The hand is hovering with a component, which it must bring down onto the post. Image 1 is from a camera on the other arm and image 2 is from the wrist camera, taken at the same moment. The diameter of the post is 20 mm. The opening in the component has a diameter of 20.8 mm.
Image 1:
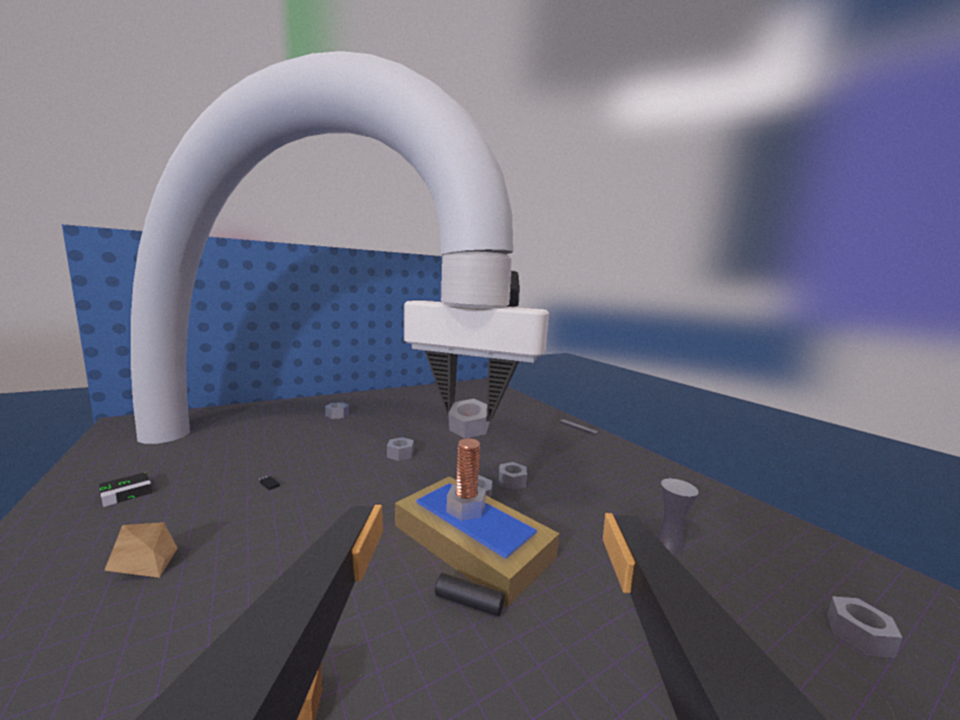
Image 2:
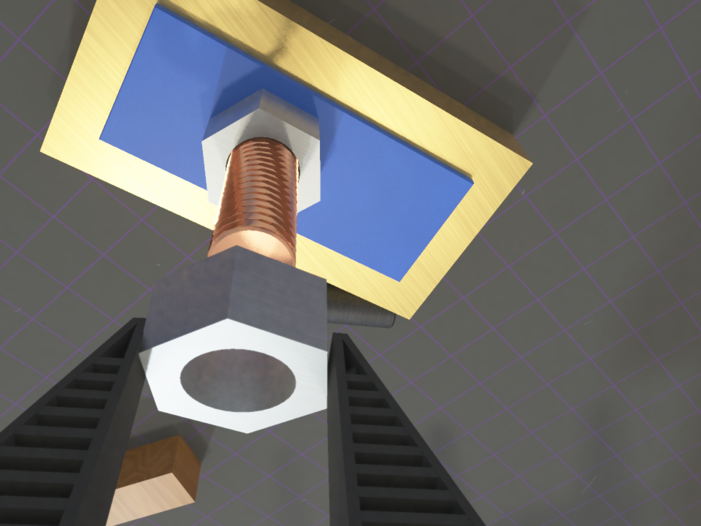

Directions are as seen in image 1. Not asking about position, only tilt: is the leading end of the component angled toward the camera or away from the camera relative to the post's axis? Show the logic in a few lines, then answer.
If it were straight, the component would be seen about 68° from end-on
It's seen about 55° from end-on
Its rear end leans 68 - 55 = 13° toward the camera, so its leading end points away from the camera
Answer: away
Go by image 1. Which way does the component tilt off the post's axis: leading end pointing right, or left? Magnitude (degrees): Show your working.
Leading end at (469, 426)
10 mm back along its center line: (469, 416)
If it were straight, that would be at (470, 415)
The difference has a component of 0.8 px left
At about 1.15 px/mm, that's 0.8 / 1.15 = 0.7 mm
Its rear end leans asin(0.7 / 10) = 4° that way, so its leading end points right
Answer: 4 deg right
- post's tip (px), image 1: (469, 442)
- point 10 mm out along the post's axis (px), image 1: (469, 432)
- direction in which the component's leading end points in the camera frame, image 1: [0.02, 0.90, 0.43]
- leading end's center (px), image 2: (245, 309)
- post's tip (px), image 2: (251, 266)
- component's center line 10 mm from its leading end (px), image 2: (241, 350)
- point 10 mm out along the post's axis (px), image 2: (248, 293)
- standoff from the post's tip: 15.6 mm
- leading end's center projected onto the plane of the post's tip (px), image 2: (251, 266)
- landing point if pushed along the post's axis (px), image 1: (469, 442)
